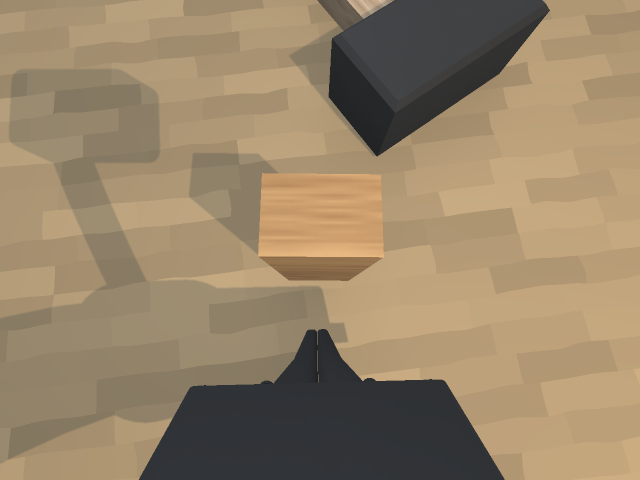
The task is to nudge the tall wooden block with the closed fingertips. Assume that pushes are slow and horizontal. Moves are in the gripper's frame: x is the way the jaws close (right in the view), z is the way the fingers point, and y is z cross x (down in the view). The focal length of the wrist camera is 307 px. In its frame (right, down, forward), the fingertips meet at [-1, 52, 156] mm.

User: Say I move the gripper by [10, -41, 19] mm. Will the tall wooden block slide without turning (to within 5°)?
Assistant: No.

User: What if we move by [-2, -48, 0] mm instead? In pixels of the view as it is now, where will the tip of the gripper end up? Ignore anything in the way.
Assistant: [311, 249]

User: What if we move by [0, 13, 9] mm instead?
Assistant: [317, 353]
